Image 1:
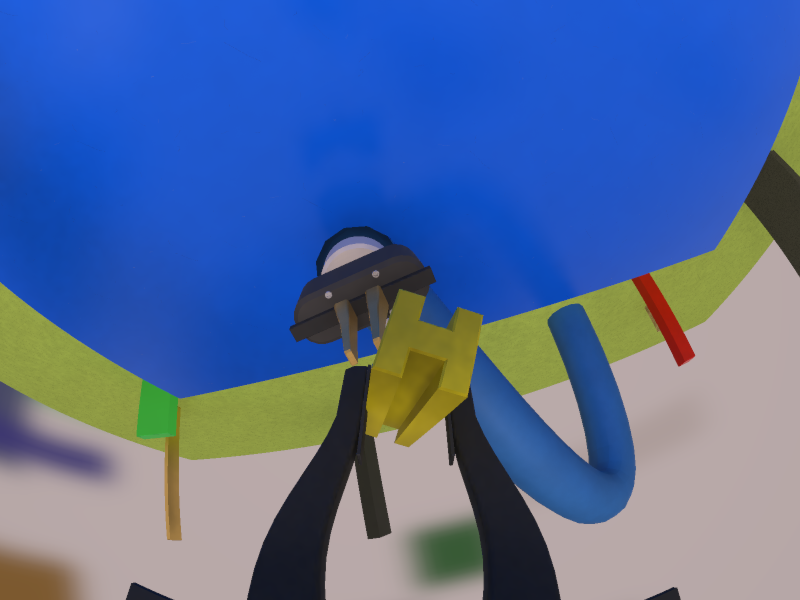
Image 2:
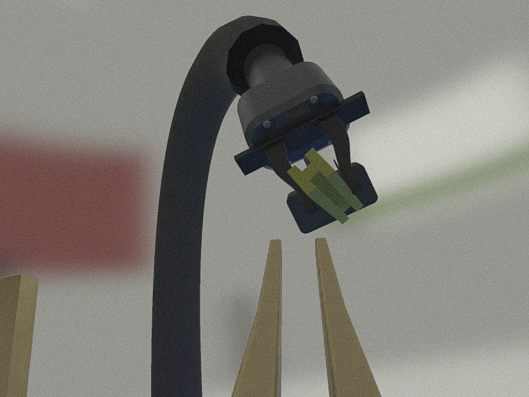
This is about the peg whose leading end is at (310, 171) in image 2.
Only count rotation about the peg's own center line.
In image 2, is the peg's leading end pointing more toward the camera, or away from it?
Toward

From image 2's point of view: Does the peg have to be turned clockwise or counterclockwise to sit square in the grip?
Clockwise

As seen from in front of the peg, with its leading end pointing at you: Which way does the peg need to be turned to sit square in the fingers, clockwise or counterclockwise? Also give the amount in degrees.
15° clockwise
